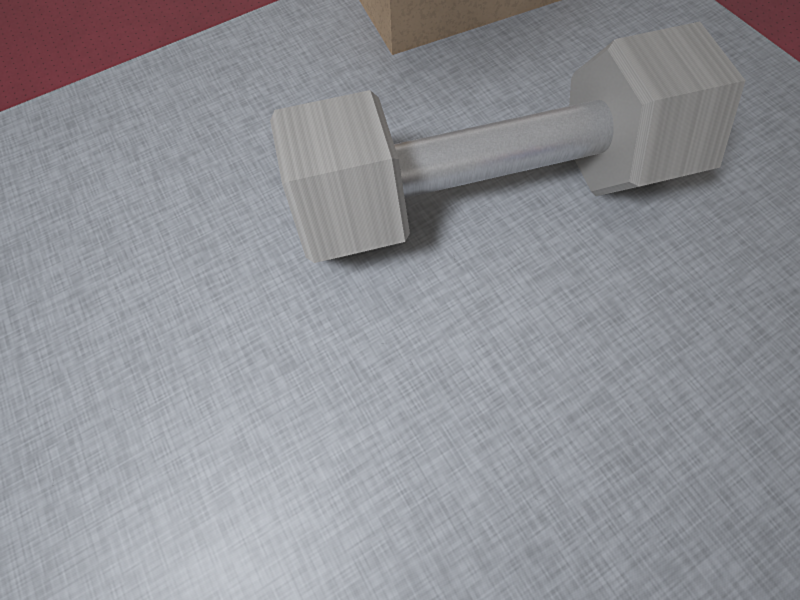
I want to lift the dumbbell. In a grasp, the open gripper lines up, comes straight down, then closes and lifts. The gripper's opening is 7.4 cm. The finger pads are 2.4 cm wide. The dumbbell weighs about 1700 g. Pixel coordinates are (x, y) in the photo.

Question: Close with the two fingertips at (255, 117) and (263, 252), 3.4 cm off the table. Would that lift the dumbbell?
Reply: No
